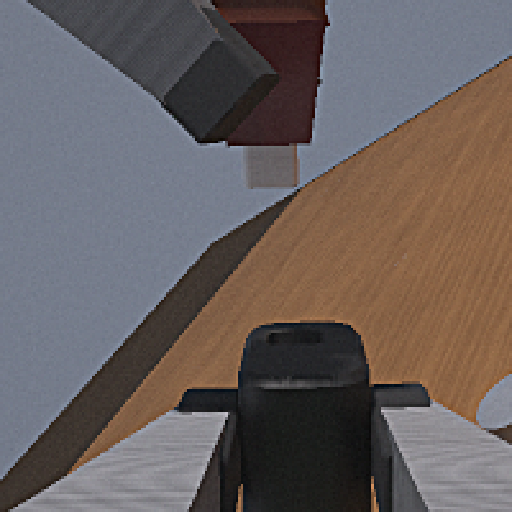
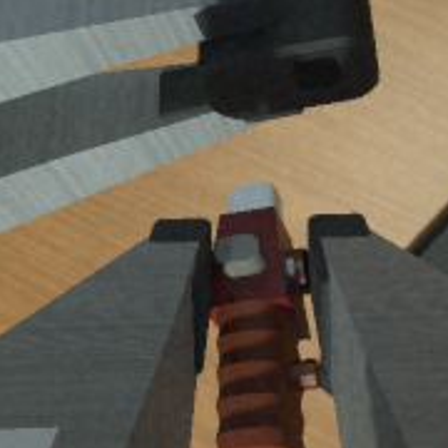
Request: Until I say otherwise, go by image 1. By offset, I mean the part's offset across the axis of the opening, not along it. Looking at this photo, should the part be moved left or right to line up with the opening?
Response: It should be moved right.

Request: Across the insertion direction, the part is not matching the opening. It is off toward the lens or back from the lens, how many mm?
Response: Toward the lens, 12.4 mm.

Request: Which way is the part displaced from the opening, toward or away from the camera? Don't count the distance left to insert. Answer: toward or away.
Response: toward

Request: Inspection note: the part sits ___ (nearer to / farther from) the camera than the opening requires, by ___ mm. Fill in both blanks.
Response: Nearer to, 12.4 mm
